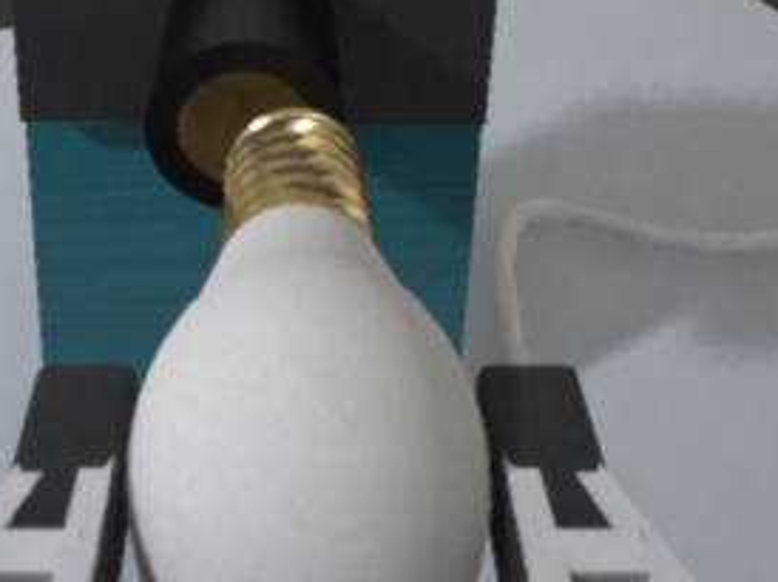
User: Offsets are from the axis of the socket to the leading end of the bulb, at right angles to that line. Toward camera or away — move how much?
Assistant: 1.9 mm away from the camera.
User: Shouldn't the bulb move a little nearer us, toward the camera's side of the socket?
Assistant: No
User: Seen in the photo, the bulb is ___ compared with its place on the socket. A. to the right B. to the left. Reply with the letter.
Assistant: A
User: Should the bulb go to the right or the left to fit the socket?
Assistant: It should go to the left.
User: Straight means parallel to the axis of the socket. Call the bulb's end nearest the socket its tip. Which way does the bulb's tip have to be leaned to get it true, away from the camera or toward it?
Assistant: Toward
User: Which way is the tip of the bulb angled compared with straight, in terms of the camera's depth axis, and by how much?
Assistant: Away from the camera, 4°
